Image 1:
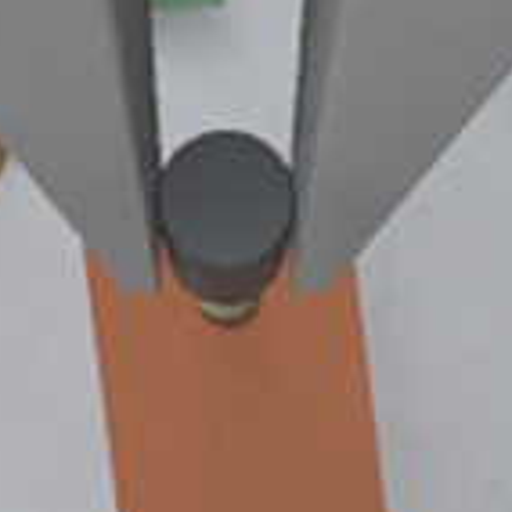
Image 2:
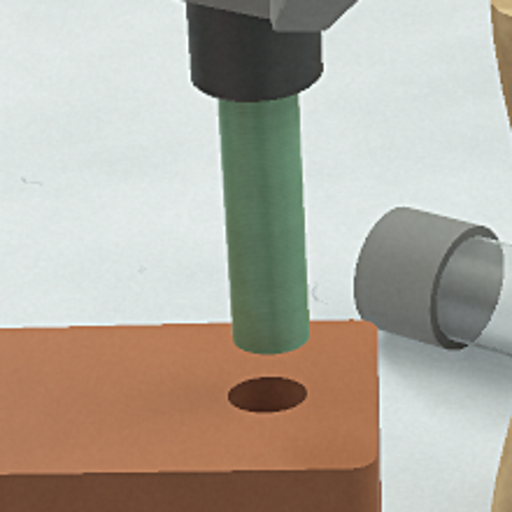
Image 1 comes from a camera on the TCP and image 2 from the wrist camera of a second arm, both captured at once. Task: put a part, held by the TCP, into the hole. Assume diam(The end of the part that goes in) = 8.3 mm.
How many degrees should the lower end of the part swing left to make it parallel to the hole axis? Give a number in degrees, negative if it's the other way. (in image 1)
-3
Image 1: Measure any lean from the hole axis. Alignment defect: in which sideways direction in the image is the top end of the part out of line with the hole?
Right
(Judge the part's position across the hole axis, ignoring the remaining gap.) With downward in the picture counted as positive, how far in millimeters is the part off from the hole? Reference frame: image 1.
-0.6 mm
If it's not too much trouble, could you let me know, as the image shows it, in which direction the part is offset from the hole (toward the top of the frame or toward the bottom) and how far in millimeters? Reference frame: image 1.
Toward the top of the frame, 0.6 mm
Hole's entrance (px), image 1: x=229, y=297
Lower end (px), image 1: x=225, y=284
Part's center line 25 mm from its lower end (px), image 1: x=225, y=251
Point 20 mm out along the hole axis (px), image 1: x=222, y=274
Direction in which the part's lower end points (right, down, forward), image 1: [0.00, -0.04, 1.00]
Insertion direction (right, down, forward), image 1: [0.04, -0.04, 1.00]
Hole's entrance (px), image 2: x=267, y=394
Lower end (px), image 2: x=271, y=336
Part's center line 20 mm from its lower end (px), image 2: x=261, y=163
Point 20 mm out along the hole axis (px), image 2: x=259, y=223
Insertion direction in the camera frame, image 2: [0.09, 0.88, 0.47]
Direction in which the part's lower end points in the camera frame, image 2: [0.10, 0.86, 0.51]
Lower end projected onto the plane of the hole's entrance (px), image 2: x=273, y=393
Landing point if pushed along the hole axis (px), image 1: x=228, y=292
